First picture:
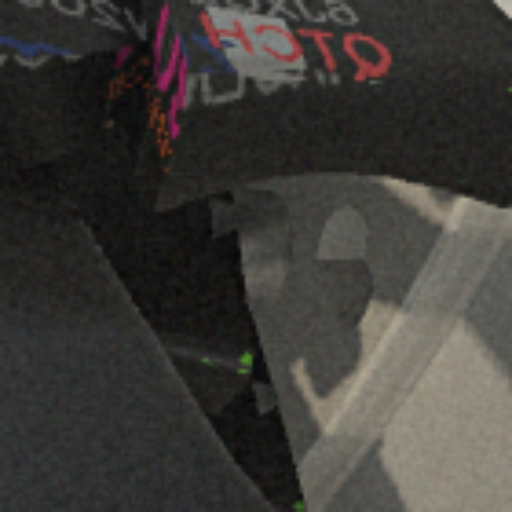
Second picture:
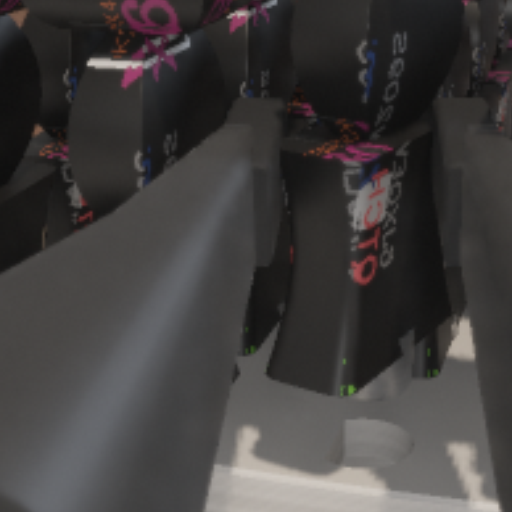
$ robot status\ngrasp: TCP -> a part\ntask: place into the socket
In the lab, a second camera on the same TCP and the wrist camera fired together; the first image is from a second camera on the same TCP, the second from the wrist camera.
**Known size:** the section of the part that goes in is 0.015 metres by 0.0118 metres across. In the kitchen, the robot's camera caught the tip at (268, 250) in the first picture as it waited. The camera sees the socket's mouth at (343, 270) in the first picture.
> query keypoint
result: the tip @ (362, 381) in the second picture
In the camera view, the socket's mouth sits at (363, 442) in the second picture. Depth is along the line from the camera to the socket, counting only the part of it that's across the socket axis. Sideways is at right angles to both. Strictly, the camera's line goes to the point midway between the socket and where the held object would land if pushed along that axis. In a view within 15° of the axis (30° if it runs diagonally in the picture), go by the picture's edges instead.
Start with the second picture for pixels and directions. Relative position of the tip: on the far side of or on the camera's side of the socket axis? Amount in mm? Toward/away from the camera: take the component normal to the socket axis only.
Far side, 5.3 mm

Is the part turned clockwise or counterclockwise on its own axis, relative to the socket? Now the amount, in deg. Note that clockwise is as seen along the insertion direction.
Clockwise, 14°

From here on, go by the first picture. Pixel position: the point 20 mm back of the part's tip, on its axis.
(111, 241)

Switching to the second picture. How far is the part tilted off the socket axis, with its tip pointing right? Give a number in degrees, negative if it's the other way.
-2

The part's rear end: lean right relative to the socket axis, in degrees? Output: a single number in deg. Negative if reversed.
2

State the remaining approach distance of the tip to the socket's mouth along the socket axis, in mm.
8.1 mm

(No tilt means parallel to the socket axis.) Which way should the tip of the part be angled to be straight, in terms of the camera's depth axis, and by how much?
Away from the camera, 2°

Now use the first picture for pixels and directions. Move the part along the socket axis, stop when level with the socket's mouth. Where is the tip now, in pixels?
(327, 249)

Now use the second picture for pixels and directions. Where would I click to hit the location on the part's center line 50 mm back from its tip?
(381, 64)

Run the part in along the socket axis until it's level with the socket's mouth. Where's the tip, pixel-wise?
(361, 426)

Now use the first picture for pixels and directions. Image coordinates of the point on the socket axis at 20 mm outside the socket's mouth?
(187, 272)

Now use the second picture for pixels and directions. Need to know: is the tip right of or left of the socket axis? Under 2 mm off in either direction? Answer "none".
none
